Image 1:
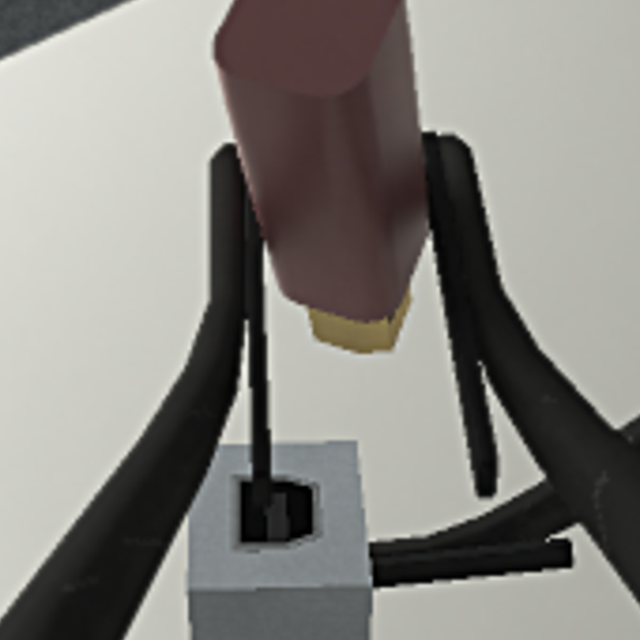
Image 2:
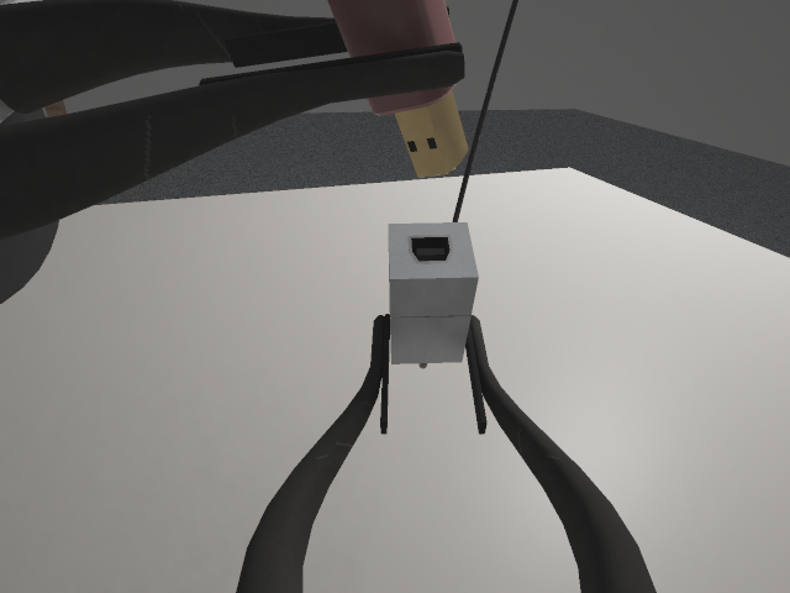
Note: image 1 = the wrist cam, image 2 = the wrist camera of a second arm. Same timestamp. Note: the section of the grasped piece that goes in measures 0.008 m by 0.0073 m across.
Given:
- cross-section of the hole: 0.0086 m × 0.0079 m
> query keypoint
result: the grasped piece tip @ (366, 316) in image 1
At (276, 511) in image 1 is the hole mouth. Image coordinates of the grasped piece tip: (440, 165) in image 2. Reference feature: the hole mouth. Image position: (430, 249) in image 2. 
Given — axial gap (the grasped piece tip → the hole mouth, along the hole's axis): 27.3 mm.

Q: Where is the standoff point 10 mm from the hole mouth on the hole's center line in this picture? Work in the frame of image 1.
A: (275, 443)
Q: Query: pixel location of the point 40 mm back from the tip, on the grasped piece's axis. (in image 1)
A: (316, 55)
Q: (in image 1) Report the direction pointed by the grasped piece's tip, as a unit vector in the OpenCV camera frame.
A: [0.16, 0.61, 0.78]
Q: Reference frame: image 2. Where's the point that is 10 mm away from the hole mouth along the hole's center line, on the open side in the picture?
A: (433, 213)
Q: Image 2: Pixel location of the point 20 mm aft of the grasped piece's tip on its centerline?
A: (399, 39)
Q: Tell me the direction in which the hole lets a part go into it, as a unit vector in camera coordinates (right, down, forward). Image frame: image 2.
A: [-0.01, 0.65, 0.76]
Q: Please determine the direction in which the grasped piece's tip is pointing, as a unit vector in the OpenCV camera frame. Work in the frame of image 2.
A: [0.34, 0.70, 0.62]
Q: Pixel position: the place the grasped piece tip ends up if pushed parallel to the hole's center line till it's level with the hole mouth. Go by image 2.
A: (431, 276)
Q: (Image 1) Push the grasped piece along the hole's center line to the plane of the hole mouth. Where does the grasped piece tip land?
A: (360, 513)
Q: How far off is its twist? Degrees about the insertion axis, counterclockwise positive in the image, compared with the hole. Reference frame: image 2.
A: -26
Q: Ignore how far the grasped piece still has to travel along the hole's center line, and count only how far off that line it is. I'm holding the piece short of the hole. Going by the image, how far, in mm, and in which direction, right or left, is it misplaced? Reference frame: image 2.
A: 0.6 mm, right
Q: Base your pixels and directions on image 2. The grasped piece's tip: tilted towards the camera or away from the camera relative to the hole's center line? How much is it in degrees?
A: towards, 6°
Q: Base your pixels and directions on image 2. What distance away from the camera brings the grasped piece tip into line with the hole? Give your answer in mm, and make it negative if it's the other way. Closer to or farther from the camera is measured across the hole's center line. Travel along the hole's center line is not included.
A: 8.8
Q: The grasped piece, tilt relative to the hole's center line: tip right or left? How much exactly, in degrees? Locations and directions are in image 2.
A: right, 21°
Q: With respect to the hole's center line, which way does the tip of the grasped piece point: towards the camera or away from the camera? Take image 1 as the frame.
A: away
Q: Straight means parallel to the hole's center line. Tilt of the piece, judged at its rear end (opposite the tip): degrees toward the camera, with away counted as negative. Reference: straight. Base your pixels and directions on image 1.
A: 21°
